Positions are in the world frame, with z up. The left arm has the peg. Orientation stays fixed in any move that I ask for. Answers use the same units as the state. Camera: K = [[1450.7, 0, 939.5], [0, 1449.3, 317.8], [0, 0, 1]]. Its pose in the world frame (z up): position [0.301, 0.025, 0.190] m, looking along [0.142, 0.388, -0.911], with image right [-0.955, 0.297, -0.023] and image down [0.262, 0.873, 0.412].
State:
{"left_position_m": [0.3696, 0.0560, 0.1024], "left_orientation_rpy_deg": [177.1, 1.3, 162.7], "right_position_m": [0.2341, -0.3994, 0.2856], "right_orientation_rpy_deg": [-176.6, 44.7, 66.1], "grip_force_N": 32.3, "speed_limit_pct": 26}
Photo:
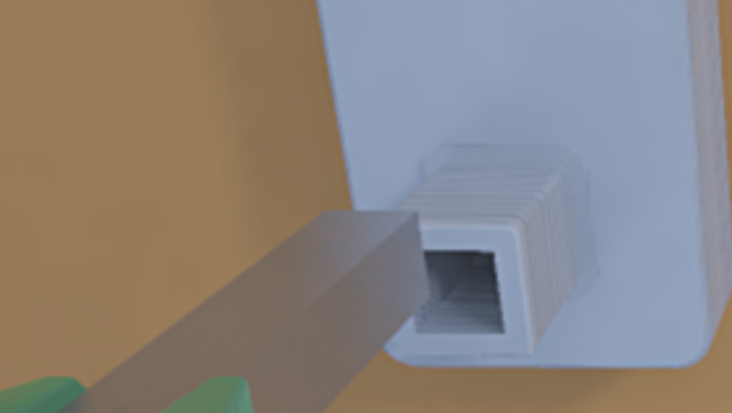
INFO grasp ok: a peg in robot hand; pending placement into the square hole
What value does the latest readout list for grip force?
32.3 N
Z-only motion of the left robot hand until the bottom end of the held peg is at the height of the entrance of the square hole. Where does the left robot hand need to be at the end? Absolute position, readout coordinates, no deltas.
[0.3696, 0.0560, 0.0855]
